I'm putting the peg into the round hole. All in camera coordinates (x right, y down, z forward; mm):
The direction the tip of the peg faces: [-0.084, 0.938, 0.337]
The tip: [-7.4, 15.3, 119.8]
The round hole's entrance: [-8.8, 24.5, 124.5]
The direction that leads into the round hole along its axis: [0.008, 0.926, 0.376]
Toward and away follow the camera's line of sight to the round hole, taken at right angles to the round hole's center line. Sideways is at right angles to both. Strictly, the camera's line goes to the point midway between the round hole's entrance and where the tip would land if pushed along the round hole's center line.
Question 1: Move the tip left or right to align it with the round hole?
Left
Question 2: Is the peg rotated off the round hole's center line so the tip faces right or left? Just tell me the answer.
Left
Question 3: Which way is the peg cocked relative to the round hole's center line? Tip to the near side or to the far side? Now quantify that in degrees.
Near side, 2°
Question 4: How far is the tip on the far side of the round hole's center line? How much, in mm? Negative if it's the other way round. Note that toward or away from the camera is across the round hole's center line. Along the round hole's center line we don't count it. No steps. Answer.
-1
